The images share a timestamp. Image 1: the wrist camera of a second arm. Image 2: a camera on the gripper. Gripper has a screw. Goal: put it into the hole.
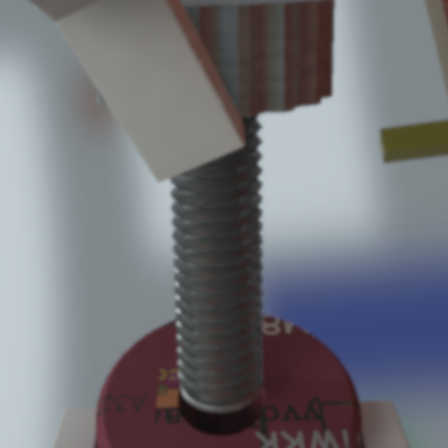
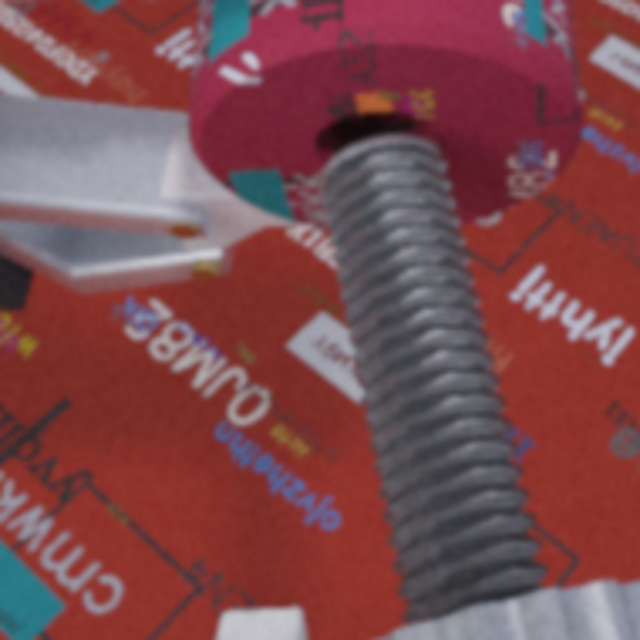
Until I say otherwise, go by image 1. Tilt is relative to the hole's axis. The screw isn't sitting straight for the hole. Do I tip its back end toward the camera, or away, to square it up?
Toward
